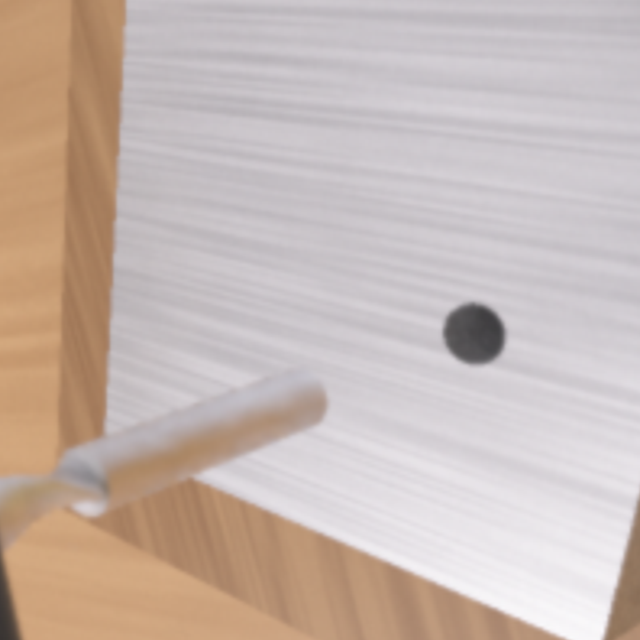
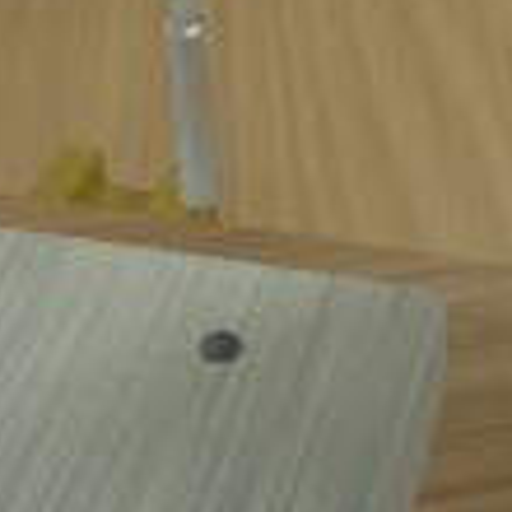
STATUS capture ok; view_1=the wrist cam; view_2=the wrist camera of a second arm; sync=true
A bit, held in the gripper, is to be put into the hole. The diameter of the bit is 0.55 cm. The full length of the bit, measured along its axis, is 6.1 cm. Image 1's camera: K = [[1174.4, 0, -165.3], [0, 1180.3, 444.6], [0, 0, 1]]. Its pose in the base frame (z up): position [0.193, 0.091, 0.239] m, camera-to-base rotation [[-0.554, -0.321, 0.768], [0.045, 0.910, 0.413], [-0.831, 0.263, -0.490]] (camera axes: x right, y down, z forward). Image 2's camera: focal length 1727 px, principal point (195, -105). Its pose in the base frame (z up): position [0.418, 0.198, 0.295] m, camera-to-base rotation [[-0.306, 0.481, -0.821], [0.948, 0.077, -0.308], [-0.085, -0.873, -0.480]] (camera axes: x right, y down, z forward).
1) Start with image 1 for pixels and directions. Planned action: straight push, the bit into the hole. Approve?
Yes. It's lined up and straight, so push it straight in.
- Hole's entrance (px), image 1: (473, 334)
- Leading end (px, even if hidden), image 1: (304, 397)
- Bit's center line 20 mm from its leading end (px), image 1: (146, 457)
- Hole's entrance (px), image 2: (220, 347)
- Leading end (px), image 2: (202, 197)
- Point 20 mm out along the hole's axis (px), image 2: (208, 234)
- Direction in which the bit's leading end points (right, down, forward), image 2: [0.09, 0.88, 0.48]
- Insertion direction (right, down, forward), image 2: [0.09, 0.87, 0.48]
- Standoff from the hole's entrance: 26 mm
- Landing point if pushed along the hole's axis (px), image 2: (218, 348)
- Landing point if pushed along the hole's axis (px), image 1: (472, 332)
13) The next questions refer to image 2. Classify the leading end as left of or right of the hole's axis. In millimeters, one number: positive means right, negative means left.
0
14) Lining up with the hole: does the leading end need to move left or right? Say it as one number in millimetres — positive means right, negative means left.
0
